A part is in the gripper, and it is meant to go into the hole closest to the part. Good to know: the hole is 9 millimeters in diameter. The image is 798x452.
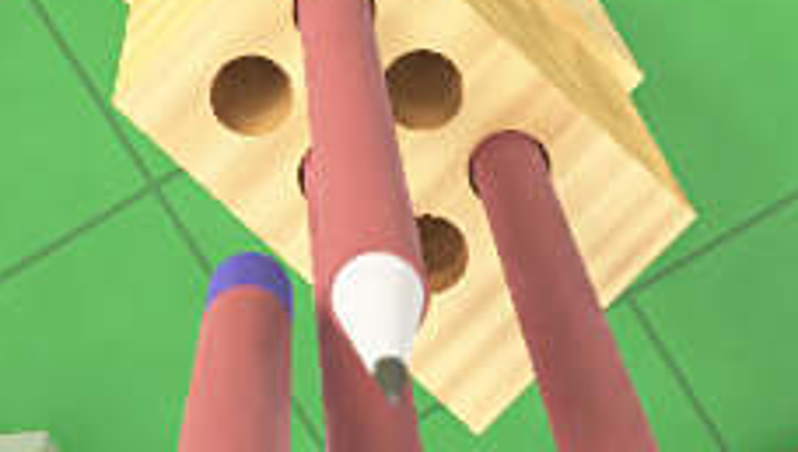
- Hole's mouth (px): (251, 95)
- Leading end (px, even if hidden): (251, 292)
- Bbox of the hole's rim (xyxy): [209, 54, 293, 136]
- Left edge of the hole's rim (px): (209, 96)
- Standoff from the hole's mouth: 39 mm
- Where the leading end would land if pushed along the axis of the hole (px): (249, 142)
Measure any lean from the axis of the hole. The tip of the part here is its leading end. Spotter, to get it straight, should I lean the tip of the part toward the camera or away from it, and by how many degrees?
Toward the camera, 9.7°
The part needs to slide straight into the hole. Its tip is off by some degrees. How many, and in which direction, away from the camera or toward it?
9.7 degrees, away from the camera.
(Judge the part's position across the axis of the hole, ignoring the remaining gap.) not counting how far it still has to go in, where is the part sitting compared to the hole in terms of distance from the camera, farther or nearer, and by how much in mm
farther, 5 mm
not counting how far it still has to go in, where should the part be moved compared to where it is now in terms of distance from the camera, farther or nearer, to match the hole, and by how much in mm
nearer, 5 mm
